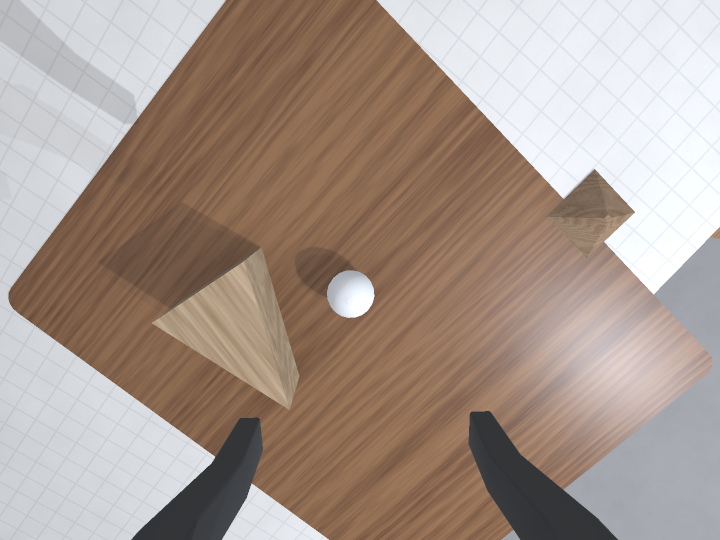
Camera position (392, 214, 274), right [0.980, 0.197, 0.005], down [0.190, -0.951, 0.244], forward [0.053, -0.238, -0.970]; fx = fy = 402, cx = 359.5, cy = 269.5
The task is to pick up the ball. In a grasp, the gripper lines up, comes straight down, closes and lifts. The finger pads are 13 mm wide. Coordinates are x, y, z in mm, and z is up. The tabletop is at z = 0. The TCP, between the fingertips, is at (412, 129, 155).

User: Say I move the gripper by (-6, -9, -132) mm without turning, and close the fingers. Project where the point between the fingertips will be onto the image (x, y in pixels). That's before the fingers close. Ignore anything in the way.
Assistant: (350, 315)

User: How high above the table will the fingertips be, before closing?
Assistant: 23 mm

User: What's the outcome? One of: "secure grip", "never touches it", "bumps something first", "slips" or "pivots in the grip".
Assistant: slips
